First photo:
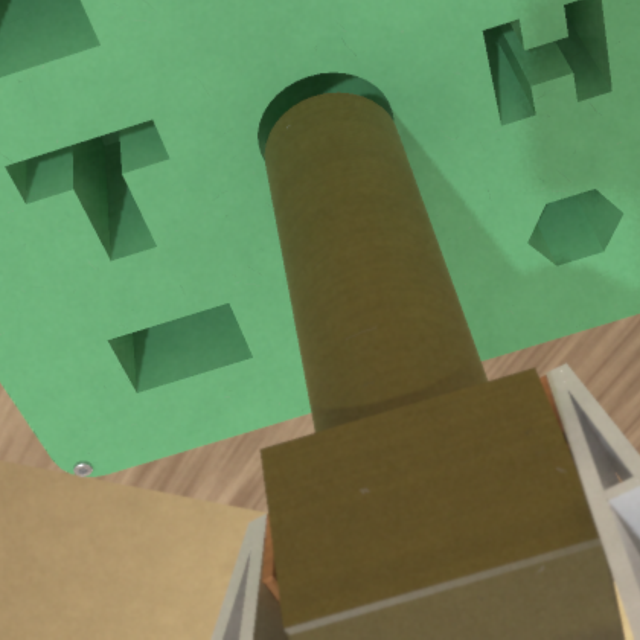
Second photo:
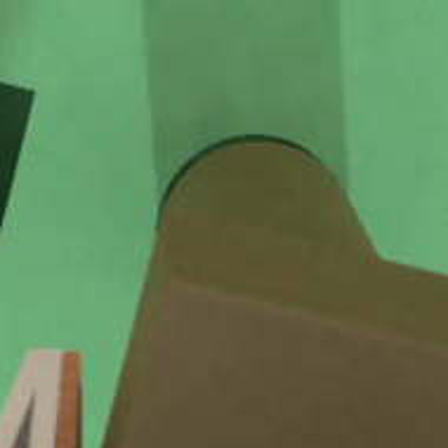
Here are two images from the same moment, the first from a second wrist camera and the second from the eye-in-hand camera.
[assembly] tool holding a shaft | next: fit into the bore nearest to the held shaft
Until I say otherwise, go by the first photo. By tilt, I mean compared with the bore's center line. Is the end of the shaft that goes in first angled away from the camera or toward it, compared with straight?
away

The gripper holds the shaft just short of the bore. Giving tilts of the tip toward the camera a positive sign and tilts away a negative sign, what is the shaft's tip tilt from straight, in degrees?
-4.9°
